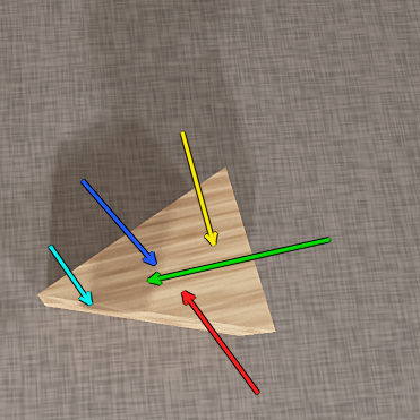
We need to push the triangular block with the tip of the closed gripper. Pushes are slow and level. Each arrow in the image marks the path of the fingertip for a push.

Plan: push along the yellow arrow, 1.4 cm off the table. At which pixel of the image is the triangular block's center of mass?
[170, 271]

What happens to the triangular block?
It slides, and turns clockwise by about 40° (seen from above).
